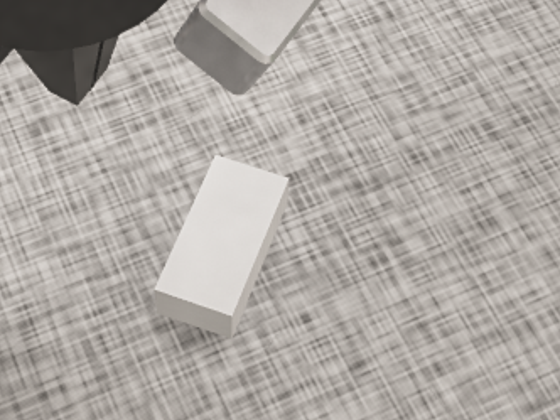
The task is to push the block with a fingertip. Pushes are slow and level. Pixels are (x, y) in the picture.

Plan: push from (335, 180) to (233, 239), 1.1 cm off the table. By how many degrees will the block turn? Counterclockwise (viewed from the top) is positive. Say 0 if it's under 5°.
16
